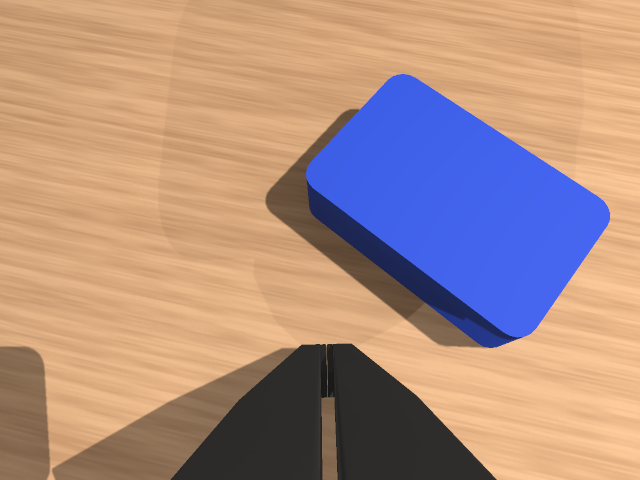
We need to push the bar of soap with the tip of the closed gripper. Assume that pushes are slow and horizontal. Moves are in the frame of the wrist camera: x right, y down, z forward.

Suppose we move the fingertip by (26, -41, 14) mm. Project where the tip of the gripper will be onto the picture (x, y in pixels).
(400, 229)

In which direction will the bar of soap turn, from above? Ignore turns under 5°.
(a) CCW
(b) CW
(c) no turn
b
